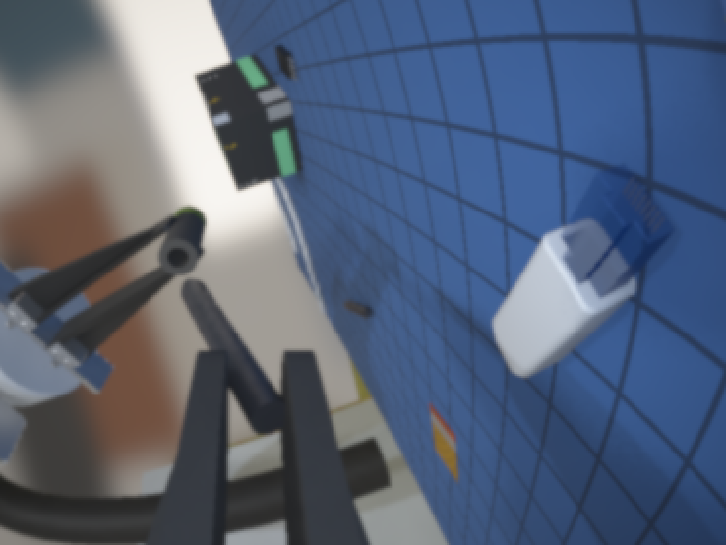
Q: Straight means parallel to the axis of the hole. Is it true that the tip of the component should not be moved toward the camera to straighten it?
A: No

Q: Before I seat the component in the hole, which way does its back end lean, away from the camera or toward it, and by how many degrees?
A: Toward the camera, by 11 degrees.

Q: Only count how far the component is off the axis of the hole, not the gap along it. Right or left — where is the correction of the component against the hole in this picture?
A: Left

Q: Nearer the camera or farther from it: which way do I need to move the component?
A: Farther from it.

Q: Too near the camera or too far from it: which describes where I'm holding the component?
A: Too near the camera.

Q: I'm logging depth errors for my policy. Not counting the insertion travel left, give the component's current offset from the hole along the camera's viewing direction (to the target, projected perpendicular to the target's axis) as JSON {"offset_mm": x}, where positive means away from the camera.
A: {"offset_mm": -7}

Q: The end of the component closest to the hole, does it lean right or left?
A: It leans left.

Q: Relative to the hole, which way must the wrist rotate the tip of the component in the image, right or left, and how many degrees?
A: Right, 17 degrees
